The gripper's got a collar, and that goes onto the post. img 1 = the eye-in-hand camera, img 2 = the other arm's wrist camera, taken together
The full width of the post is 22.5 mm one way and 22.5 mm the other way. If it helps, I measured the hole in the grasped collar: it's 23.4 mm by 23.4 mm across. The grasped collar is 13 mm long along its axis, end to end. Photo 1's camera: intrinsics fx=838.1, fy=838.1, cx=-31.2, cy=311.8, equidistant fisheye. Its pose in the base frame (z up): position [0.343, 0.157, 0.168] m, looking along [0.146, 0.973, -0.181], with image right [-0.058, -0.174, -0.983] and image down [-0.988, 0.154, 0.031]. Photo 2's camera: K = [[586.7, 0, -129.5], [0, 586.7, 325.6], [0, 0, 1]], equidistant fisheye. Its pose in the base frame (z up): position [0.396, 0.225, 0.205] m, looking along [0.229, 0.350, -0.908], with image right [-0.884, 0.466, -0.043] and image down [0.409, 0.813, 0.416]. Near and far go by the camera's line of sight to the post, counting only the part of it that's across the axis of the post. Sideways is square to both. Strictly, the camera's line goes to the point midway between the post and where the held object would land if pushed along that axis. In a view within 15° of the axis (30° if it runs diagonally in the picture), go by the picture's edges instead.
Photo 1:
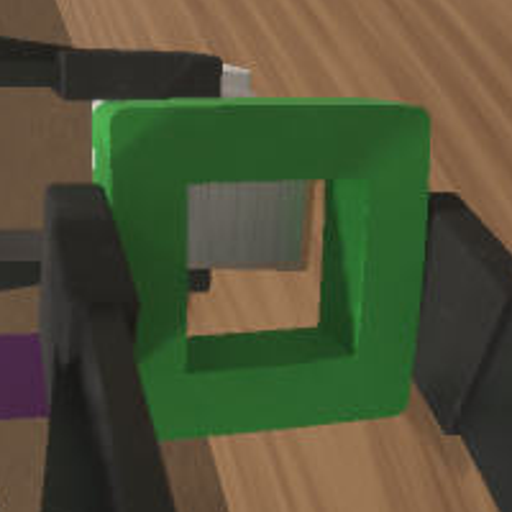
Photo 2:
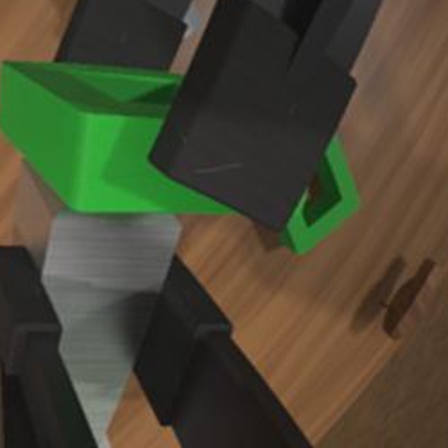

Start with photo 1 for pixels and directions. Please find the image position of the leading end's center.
(244, 250)
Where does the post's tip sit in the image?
(242, 195)
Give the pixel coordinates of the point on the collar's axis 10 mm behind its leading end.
(270, 269)
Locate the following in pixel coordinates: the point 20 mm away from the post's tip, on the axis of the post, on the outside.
(280, 230)
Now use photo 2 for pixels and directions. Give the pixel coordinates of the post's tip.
(100, 179)
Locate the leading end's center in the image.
(141, 164)
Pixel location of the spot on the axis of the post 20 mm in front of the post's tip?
(121, 65)
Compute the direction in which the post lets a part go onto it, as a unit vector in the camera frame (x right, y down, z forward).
[0.00, 0.76, 0.64]
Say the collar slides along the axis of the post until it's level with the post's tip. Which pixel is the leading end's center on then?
(136, 181)
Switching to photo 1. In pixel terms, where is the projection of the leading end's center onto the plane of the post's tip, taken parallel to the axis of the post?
(239, 244)
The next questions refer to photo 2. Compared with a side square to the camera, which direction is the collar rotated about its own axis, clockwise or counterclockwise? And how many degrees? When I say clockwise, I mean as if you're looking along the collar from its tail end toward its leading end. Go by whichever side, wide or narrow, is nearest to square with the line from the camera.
Counterclockwise, 30°
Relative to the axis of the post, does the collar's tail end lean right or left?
Left
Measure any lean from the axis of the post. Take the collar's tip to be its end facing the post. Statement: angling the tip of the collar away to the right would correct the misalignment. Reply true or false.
false
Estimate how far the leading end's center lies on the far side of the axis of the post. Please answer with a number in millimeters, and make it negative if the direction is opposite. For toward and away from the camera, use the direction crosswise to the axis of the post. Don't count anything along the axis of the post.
3.1
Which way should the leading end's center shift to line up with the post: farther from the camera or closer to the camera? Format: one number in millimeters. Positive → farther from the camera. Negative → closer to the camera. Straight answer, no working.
-3.1
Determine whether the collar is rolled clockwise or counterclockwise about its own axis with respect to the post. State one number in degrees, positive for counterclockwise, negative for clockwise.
3
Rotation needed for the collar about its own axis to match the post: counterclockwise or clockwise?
Clockwise
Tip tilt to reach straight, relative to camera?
4° away from the camera.
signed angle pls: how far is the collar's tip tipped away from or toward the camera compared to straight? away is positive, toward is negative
-4°
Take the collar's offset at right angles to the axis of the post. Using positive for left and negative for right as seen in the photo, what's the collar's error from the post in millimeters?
-6.3 mm
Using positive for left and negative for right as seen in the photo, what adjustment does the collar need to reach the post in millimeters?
+6.3 mm
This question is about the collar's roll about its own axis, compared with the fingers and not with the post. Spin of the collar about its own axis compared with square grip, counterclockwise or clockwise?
Counterclockwise
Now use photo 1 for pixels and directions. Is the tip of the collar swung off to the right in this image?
No.
